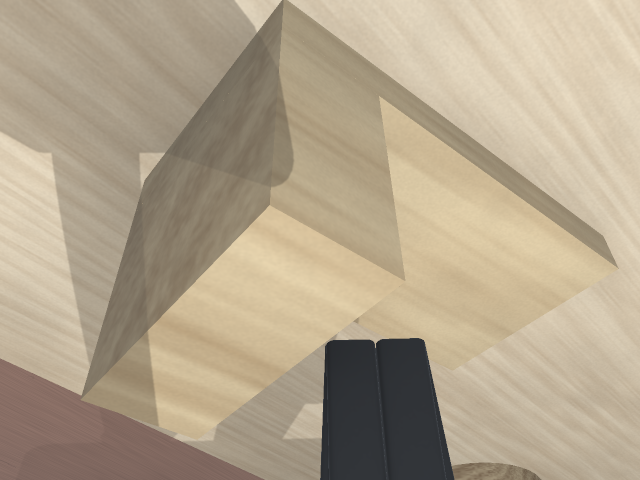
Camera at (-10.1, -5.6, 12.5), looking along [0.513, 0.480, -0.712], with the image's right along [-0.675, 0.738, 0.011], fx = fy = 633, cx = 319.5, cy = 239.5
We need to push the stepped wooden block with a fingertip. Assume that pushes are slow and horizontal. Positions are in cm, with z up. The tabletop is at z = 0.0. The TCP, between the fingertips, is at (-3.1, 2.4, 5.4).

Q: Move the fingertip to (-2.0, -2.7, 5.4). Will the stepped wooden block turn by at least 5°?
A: No.

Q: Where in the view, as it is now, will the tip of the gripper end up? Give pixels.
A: (115, 276)

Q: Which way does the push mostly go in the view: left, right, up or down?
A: left

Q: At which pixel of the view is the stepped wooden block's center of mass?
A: (326, 230)

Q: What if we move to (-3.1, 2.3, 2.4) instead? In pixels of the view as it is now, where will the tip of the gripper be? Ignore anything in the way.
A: (361, 255)

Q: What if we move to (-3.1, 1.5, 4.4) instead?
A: (339, 308)
